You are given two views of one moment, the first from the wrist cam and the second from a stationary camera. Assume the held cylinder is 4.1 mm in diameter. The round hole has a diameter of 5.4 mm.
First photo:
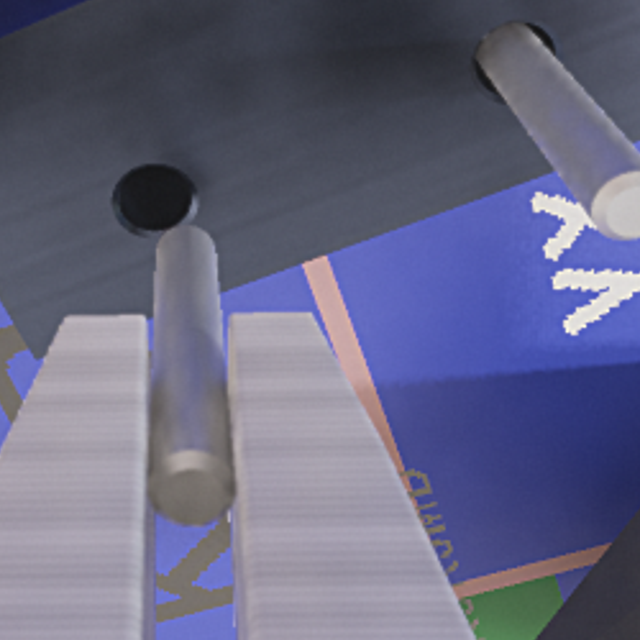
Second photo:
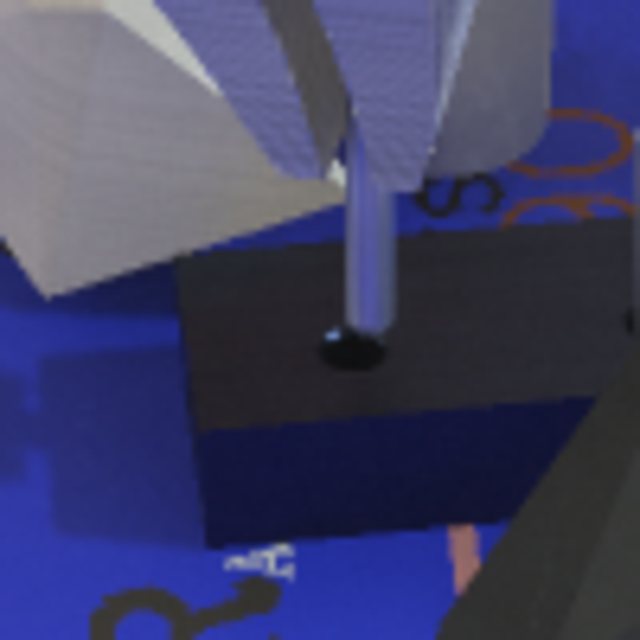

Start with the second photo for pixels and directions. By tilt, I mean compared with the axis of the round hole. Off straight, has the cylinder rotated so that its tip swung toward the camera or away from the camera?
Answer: Toward the camera
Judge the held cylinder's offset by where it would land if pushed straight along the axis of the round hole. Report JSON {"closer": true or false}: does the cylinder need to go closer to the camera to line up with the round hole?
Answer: {"closer": false}
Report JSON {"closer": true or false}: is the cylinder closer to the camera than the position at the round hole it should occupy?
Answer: {"closer": true}
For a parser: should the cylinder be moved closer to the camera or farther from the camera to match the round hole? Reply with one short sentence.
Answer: It should be moved farther from the camera.
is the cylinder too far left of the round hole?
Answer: no
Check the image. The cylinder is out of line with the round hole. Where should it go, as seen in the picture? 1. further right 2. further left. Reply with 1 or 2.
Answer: 2
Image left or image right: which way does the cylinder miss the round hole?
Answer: Image right
